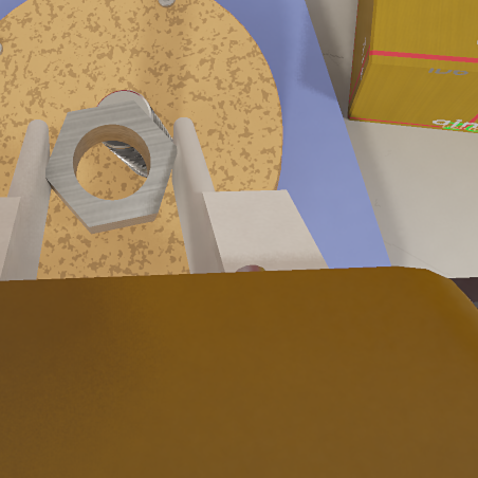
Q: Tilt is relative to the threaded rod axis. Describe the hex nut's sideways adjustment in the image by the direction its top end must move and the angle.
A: Left, 15°

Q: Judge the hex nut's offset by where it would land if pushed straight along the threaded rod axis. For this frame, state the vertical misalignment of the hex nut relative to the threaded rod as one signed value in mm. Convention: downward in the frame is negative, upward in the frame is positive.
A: -15.4 mm

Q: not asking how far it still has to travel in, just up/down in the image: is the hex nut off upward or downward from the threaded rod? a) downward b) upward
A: a

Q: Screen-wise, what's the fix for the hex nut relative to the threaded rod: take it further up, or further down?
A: Take it further up on the screen.

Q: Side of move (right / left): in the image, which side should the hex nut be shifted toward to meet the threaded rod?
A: Right

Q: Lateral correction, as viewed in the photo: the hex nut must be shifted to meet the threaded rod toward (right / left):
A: Right

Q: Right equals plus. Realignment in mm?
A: 0.7 mm
